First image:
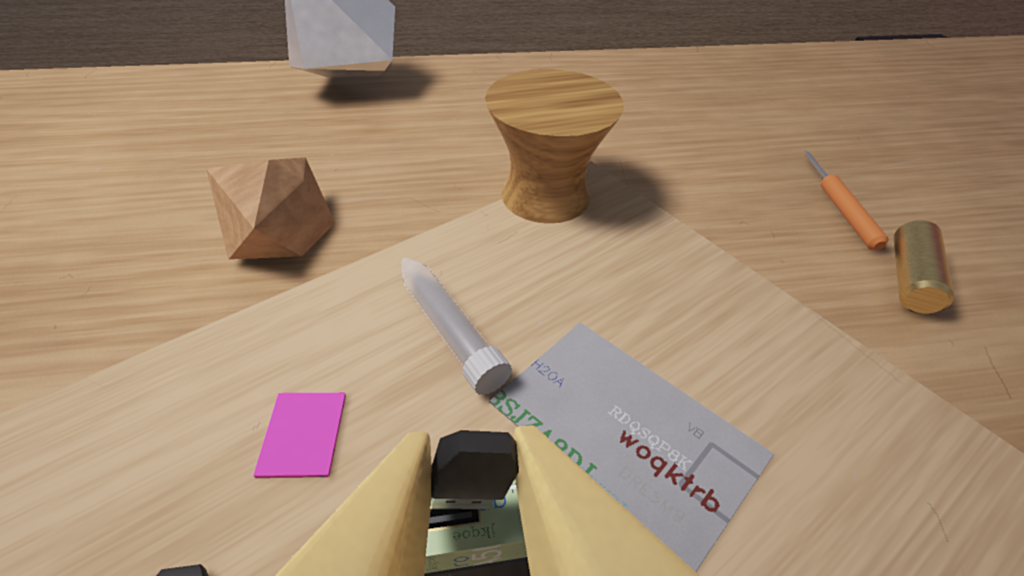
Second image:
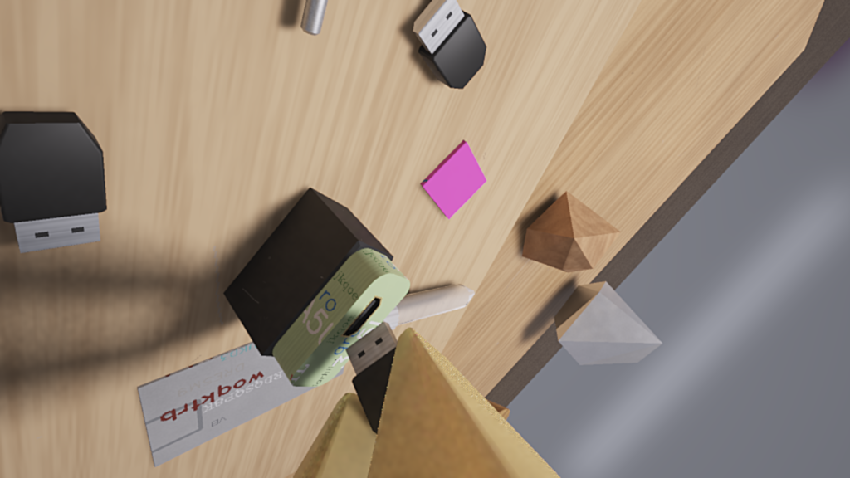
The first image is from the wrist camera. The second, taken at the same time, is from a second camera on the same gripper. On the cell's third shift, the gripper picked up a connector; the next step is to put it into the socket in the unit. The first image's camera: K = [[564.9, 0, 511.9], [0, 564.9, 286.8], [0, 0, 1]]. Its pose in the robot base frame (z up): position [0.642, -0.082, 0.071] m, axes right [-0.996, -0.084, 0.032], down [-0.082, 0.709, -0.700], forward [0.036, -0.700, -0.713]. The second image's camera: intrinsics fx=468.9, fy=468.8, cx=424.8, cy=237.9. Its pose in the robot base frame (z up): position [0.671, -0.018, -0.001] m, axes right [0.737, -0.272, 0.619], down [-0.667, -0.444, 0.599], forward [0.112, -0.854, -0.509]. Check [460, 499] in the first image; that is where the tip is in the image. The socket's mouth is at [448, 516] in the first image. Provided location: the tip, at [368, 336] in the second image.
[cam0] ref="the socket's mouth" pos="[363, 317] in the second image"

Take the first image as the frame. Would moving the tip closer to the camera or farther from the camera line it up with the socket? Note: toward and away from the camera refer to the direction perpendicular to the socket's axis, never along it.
closer
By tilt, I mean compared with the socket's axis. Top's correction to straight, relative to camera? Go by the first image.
3.2° away from the camera.
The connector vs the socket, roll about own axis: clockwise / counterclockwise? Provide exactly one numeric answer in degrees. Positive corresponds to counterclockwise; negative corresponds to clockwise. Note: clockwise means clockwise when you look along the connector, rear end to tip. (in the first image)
-4.6
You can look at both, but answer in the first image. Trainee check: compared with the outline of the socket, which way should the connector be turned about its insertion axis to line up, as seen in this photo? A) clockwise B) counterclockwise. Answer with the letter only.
B
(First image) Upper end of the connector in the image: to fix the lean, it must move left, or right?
left
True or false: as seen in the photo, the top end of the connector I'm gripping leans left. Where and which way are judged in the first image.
False
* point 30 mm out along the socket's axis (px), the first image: [441, 456]
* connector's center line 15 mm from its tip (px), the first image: [471, 472]
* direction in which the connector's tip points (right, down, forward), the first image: [-0.23, 0.67, 0.71]
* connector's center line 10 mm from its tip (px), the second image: [382, 366]
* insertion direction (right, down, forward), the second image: [-0.62, -0.60, 0.51]
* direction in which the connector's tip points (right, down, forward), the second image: [-0.45, -0.72, 0.52]
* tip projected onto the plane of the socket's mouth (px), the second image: [360, 326]
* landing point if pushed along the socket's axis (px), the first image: [461, 507]
